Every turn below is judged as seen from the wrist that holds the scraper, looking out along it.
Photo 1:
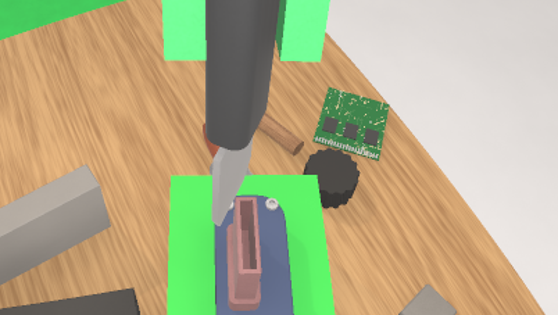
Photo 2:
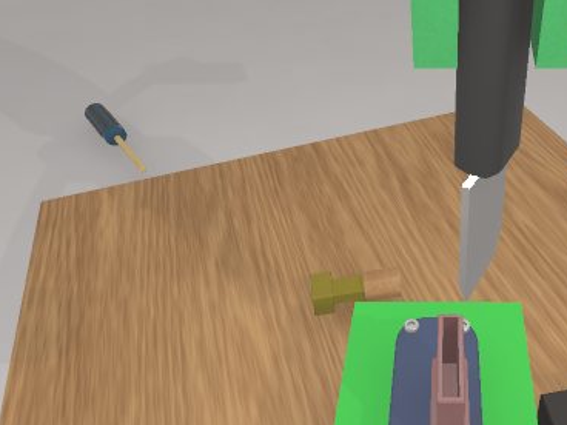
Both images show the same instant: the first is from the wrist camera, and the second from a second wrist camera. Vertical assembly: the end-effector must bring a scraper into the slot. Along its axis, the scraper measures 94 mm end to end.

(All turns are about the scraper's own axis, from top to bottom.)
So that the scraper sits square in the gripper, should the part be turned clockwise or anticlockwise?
anticlockwise

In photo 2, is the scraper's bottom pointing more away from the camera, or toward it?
away

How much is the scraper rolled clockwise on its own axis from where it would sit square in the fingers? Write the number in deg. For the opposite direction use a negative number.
25

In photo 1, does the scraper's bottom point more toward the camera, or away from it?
away
